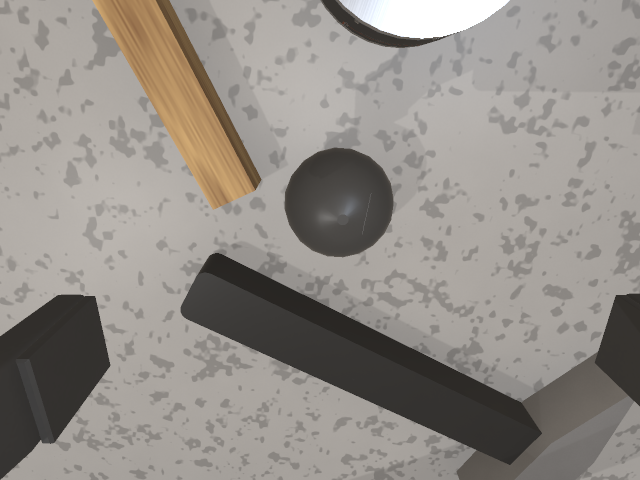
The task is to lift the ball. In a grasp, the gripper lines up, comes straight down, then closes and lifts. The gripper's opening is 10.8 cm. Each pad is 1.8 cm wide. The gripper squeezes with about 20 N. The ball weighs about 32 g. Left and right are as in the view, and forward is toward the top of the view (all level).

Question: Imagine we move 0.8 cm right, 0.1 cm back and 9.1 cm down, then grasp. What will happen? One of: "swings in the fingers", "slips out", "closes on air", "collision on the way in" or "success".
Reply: success

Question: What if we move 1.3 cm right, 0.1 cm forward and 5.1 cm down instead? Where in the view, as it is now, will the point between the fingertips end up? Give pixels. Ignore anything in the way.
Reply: (380, 241)

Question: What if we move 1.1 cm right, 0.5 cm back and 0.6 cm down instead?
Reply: (400, 331)

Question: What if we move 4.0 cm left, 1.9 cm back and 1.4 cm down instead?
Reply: (199, 360)

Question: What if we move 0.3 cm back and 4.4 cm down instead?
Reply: (342, 259)

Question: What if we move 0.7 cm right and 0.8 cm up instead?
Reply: (397, 353)

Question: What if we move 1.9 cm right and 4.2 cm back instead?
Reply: (425, 470)

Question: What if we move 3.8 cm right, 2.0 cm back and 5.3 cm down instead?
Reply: (443, 293)
